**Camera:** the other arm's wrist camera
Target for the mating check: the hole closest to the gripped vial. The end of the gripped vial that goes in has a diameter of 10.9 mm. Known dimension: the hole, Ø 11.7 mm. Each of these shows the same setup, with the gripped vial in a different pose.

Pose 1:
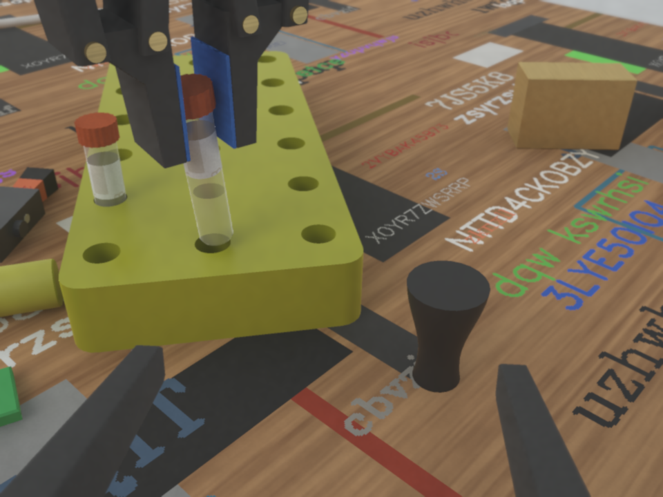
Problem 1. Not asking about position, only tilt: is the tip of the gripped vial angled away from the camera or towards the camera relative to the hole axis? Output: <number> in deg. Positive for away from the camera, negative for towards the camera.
6
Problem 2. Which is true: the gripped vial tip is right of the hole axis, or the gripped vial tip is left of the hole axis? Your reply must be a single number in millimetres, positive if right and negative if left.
2
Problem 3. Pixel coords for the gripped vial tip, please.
[216, 235]
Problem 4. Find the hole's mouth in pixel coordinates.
[212, 243]

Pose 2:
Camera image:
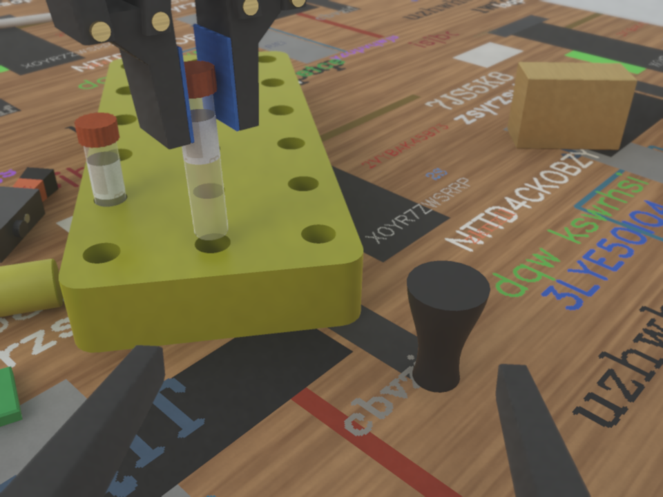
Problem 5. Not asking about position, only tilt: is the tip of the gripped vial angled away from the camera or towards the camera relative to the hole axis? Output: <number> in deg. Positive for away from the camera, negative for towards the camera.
-3
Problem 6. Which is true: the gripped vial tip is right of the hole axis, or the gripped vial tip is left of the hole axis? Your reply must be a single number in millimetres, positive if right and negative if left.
0
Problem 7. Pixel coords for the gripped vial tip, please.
[211, 232]
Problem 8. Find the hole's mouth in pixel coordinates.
[212, 243]

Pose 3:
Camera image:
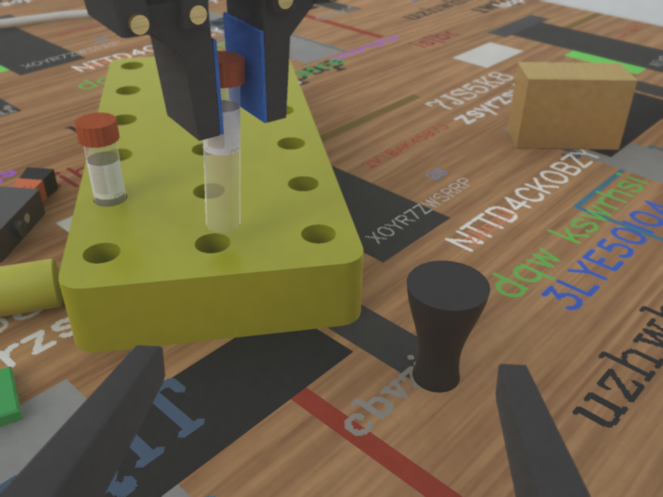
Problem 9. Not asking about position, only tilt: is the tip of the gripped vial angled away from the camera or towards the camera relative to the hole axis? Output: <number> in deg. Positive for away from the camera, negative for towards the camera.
-4
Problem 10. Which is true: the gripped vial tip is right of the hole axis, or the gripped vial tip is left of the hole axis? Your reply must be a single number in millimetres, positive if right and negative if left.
4
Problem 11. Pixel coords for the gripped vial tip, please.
[223, 225]
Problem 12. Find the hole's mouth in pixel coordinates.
[212, 243]

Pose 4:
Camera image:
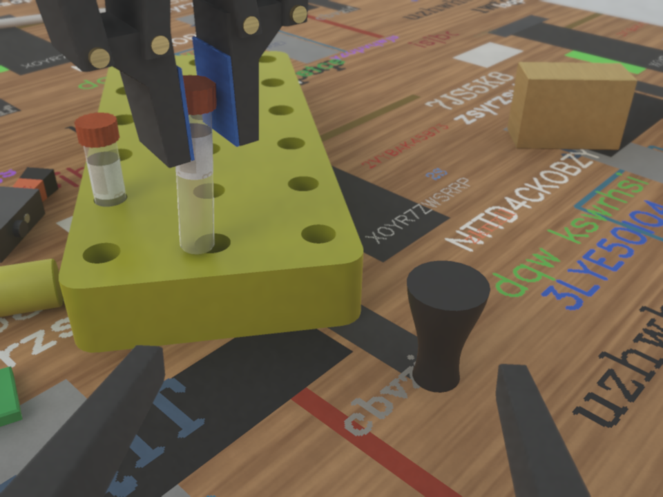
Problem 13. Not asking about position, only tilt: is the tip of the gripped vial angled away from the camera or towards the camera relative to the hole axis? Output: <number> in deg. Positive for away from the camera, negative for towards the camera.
-1
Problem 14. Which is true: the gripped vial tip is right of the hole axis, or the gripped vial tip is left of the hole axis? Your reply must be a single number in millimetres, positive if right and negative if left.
-5
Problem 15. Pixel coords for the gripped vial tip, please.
[197, 246]
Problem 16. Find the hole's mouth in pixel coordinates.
[212, 243]

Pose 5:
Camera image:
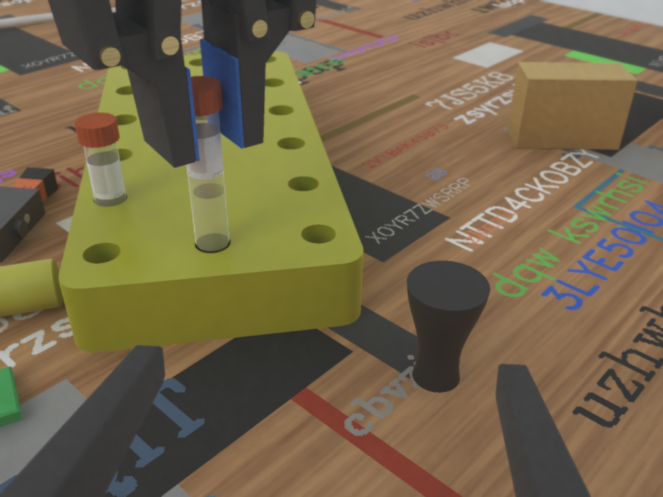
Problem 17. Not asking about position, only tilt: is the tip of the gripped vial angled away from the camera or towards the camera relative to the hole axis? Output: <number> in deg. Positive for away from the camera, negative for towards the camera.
0
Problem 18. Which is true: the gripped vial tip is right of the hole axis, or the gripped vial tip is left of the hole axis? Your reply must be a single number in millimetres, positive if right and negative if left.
0
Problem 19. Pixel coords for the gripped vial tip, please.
[212, 242]
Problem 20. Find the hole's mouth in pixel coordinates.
[212, 243]

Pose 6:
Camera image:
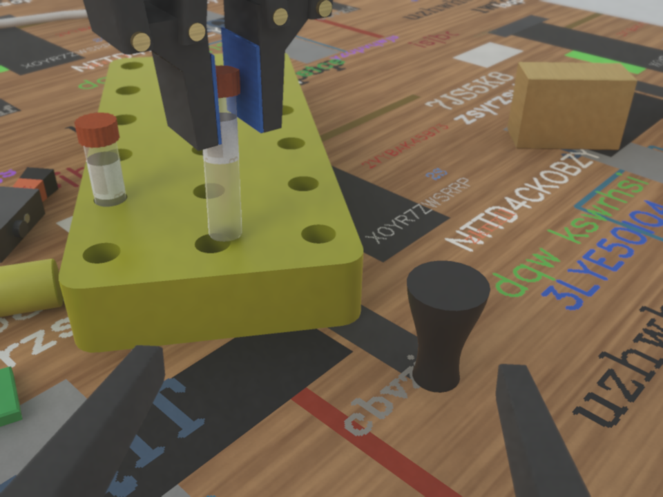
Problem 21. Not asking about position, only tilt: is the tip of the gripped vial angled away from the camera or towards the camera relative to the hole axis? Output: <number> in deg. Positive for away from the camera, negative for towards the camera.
-8
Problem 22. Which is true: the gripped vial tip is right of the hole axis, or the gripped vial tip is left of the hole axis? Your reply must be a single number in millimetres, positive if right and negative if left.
4
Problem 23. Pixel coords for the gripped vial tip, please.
[225, 235]
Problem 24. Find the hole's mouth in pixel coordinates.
[212, 243]

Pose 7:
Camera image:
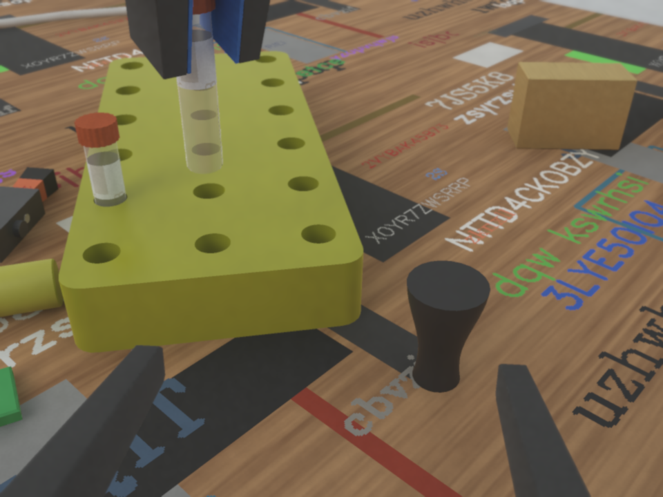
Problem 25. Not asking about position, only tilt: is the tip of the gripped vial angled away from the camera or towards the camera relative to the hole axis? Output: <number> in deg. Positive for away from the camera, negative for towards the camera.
0
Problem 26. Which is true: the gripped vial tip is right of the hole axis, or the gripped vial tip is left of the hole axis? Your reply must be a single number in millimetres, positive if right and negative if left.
0
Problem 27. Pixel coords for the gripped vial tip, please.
[205, 166]
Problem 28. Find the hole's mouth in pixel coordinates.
[212, 243]

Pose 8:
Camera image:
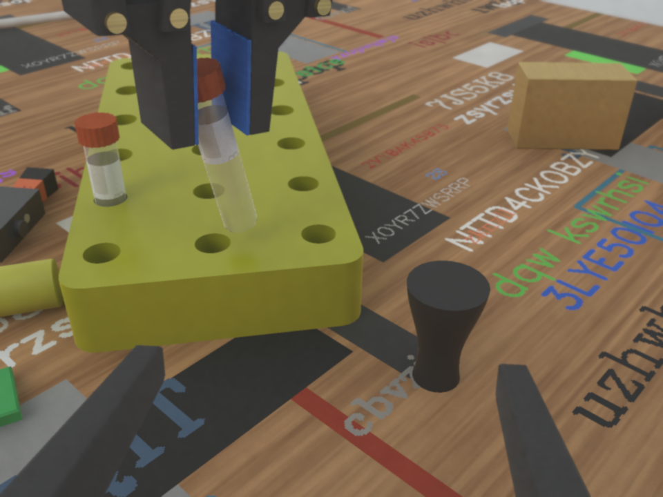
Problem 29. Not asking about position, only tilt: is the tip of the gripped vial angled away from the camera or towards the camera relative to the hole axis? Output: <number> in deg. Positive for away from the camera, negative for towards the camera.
4
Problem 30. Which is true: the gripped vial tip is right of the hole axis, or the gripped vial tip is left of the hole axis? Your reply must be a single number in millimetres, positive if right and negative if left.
10
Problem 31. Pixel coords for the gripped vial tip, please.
[241, 223]
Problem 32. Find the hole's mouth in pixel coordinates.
[212, 243]
